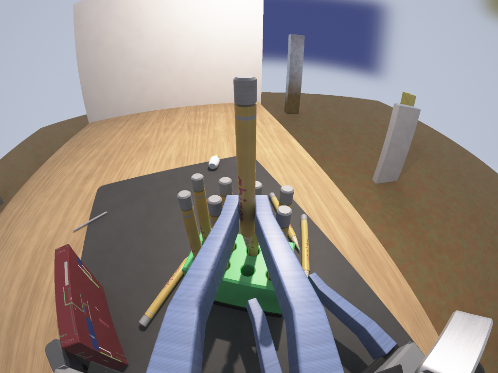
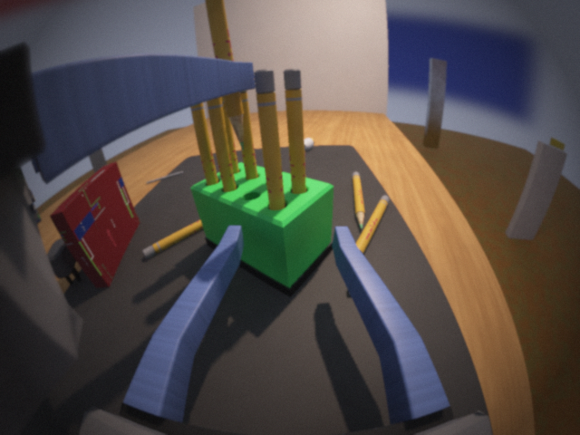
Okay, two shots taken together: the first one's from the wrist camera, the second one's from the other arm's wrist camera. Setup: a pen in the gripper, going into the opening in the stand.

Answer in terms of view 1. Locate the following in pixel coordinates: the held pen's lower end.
(247, 249)
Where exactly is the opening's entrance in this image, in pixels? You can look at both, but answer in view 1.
(247, 270)
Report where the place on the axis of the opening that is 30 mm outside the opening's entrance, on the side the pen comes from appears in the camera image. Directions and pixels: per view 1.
(248, 248)
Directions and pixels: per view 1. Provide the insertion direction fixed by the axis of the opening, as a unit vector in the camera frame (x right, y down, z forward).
[-0.01, 0.81, 0.58]
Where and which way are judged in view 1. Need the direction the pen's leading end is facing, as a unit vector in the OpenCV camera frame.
[0.01, 0.76, 0.65]
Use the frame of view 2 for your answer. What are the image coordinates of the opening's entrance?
(251, 195)
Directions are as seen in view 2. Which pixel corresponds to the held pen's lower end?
(243, 150)
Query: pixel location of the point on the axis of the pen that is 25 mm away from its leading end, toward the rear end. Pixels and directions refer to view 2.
(234, 109)
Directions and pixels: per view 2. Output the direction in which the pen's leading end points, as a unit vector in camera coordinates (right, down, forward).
[0.12, 0.77, 0.62]
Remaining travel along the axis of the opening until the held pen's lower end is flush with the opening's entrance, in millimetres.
30 mm
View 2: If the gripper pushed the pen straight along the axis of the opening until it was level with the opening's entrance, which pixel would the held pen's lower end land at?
(250, 195)
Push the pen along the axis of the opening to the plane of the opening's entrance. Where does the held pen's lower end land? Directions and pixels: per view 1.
(247, 270)
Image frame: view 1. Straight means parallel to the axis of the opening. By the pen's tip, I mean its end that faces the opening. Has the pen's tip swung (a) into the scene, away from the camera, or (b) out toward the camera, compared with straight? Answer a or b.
a
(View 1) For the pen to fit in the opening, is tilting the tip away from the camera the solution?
No
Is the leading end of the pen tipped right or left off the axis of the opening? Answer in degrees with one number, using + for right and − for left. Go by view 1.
1
